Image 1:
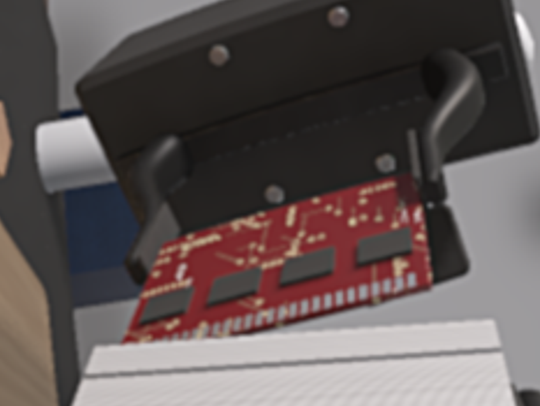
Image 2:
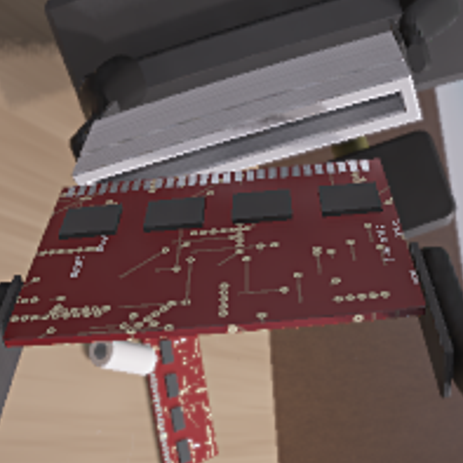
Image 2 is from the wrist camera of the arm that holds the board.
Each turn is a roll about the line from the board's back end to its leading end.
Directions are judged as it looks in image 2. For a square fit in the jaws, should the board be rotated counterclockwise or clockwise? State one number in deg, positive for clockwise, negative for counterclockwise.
0

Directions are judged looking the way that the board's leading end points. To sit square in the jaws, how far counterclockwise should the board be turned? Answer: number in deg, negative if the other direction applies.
0
